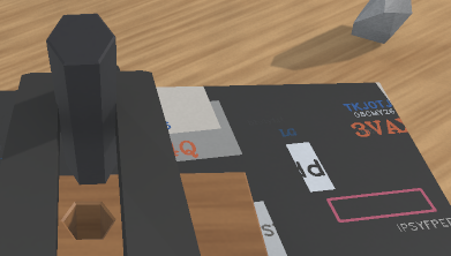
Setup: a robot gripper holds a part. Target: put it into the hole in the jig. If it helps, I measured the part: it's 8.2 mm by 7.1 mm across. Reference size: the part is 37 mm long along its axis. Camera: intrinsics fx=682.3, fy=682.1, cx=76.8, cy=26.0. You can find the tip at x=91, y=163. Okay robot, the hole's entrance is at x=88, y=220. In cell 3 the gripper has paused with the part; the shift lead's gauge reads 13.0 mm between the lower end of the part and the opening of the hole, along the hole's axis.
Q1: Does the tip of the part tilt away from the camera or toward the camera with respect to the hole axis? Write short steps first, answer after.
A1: If it were straight, the part would be seen about 44° from end-on
It's seen about 23° from end-on
Its tail end leans 44 - 23 = 21° toward the camera, so its tip points away from the camera
=> away

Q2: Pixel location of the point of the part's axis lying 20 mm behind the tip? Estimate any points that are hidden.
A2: x=86, y=105

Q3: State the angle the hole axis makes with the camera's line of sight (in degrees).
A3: 39

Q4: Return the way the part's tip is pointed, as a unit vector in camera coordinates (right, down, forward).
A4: [0.05, 0.57, 0.82]

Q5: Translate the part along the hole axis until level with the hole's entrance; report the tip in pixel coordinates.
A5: x=92, y=217
